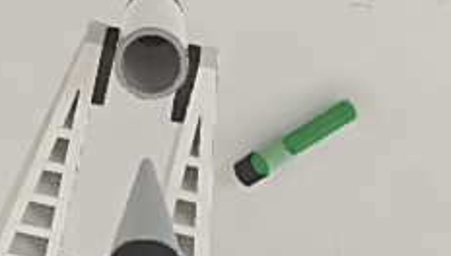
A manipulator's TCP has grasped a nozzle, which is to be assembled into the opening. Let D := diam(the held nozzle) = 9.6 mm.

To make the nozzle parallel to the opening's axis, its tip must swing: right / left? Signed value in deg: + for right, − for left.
1
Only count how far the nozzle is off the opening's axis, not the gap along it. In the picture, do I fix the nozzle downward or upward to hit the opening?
Fix it upward in the picture.
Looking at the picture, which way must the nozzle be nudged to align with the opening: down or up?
Up
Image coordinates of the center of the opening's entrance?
(150, 64)
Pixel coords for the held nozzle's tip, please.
(146, 163)
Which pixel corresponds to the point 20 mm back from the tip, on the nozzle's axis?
(146, 204)
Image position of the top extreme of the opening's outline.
(151, 34)
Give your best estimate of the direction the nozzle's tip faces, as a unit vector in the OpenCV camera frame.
[0.02, -0.22, 0.97]
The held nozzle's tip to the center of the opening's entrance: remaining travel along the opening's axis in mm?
Unclear when looking along the axis: about 15 to 36 mm. A look from the side would help.
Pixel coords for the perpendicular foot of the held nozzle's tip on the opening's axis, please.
(149, 91)
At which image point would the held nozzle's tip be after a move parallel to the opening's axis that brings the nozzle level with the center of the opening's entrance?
(148, 129)
